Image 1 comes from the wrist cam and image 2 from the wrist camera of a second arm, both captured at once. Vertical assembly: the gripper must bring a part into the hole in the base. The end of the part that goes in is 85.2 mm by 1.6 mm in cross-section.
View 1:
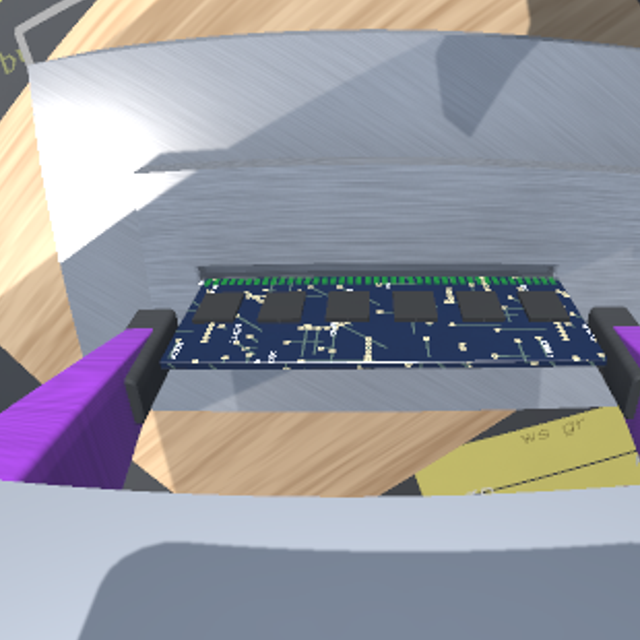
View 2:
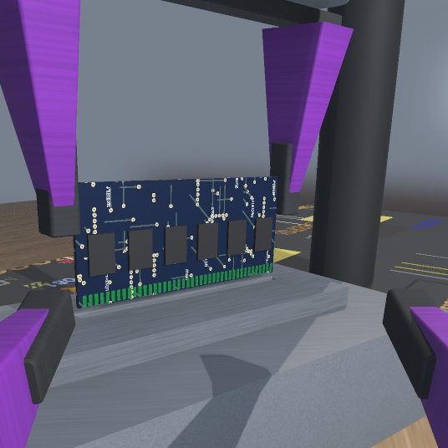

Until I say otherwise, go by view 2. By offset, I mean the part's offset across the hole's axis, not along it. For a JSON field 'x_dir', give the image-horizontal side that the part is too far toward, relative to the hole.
left

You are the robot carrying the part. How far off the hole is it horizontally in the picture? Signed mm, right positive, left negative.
-1 mm
